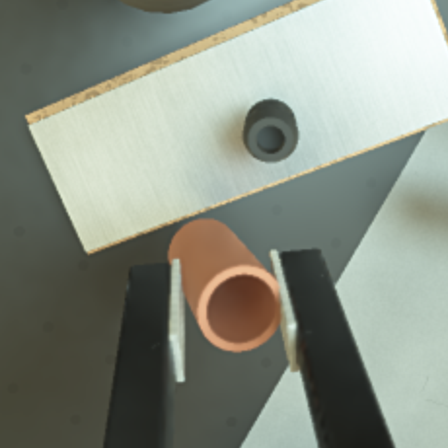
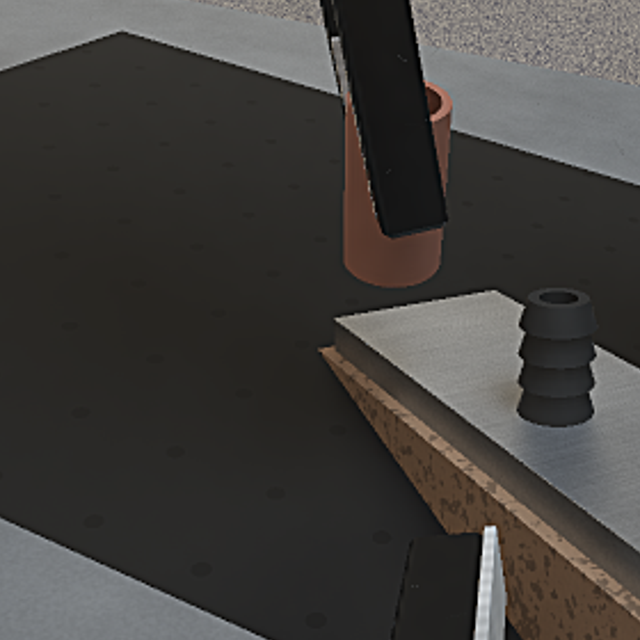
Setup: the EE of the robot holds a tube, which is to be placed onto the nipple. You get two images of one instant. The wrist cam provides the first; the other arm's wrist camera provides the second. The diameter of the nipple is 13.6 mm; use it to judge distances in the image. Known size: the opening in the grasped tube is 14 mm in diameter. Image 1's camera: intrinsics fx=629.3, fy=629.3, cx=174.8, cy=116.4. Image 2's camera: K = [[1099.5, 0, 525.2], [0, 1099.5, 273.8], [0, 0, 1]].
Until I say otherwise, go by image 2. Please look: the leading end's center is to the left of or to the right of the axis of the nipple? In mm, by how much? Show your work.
Leading end at (391, 259), nipple at (558, 297)
Gap along the axis ≈ 2.9 mm
Pushed straight on, it lands at (392, 275)
Its miss has a component of 166.7 px to the left
Scale that way ≈ 5.72 px/mm
Offset = 166.7 / 5.72 = 29.1 mm
So: left, 29.1 mm
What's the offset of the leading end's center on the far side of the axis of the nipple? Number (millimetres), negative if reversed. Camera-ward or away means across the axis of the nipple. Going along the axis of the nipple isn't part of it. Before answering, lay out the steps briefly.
Leading end at (391, 259), nipple at (558, 297)
Gap along the axis ≈ 2.9 mm
Pushed straight on, it lands at (392, 275)
Its miss has a component of 21.9 px further from the camera
Scale that way ≈ 1.78 px/mm
Offset = 21.9 / 1.78 = 12.3 mm
So: 12.3
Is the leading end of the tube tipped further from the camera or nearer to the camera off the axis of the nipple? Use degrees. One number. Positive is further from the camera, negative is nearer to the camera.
19
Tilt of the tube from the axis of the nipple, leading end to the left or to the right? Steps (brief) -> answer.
Leading end at (391, 259)
10 mm back along its center line: (394, 213)
If it were straight, that would be at (391, 205)
The difference has a component of 4.4 px to the right
At about 5.74 px/mm, that's 4.4 / 5.74 = 0.8 mm
Its tail end leans asin(0.8 / 10) = 5° that way, so its leading end points to the left
So: left
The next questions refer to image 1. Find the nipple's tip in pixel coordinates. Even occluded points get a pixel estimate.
(270, 139)
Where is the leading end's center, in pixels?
(203, 252)
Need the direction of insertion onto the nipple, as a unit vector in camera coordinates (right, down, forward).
[0.14, -0.17, 0.97]
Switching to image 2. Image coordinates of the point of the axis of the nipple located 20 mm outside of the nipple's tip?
(562, 182)
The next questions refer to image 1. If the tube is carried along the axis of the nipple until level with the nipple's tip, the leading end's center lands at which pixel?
(204, 248)
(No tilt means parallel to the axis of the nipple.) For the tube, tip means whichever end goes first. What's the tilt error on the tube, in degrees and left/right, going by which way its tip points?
18° left
